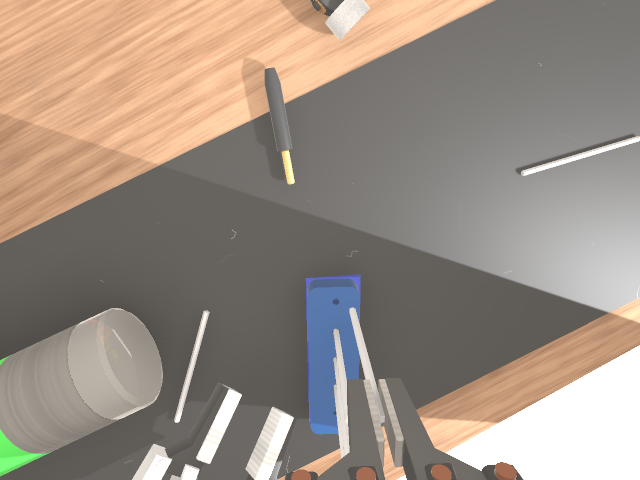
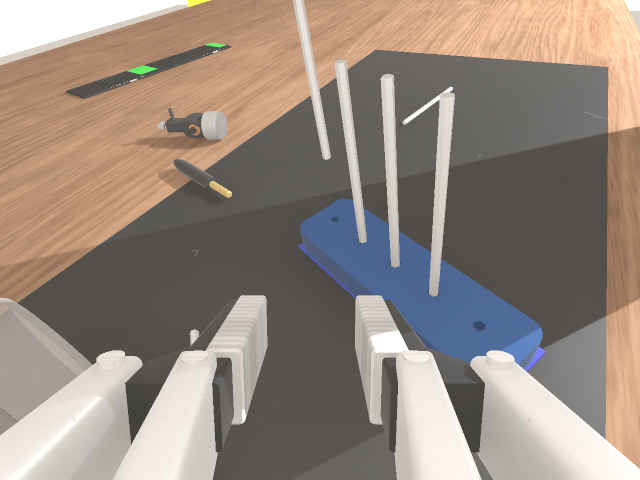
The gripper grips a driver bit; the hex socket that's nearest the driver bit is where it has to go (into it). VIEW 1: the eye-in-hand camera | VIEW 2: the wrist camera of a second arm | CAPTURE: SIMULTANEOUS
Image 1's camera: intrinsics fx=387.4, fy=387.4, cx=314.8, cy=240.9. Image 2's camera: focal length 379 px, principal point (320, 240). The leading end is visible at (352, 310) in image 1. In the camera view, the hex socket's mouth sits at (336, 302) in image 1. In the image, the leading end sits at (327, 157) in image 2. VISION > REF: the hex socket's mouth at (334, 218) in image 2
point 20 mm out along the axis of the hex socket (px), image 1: (338, 318)
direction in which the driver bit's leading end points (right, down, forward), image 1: [-0.02, -0.27, 0.96]
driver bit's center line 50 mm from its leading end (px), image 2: (303, 26)
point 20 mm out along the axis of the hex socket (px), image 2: (328, 182)
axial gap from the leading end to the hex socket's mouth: 25.7 mm
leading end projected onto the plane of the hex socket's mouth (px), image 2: (335, 204)
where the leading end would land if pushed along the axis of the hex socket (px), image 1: (347, 289)
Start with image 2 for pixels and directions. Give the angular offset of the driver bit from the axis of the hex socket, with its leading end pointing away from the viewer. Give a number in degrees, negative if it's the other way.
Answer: 0
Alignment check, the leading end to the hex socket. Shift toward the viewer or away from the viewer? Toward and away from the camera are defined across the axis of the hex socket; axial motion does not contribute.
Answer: toward
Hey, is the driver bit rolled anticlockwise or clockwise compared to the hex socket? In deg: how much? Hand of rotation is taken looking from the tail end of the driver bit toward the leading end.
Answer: Unclear from this view: probably between 20° clockwise and 21° anticlockwise. I'd look again from closer, or from another side.
